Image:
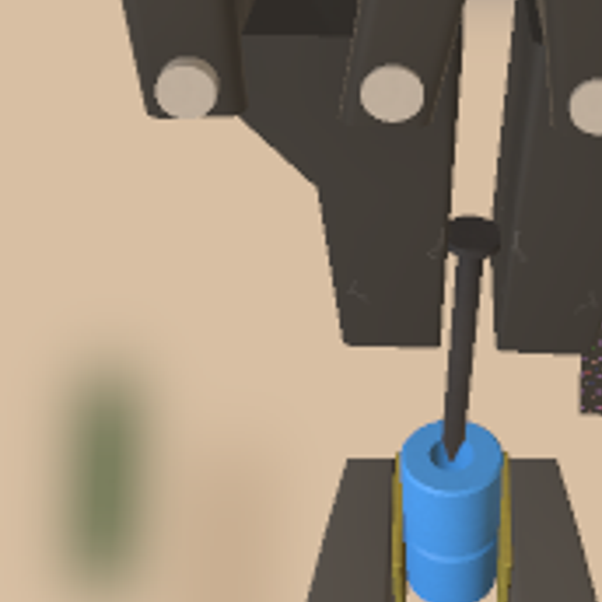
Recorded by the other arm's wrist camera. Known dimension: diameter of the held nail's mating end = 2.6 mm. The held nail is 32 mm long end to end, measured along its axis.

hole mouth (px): (451, 454)
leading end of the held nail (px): (451, 461)
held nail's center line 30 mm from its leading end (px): (471, 246)
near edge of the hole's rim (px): (451, 471)
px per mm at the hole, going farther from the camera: 6.5
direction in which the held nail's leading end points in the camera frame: [-0.06, 0.62, 0.78]
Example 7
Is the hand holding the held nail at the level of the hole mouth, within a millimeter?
yes
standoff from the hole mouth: 0 mm
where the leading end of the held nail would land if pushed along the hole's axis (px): (451, 462)
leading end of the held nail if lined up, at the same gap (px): (451, 453)
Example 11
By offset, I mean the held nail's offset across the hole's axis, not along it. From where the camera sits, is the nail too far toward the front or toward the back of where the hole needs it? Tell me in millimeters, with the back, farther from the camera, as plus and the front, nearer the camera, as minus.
-1 mm
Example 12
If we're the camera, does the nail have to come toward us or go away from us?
away from us
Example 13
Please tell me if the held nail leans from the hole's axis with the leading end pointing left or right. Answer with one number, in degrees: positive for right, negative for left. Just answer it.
-4
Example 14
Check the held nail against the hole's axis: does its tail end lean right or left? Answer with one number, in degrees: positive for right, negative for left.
4
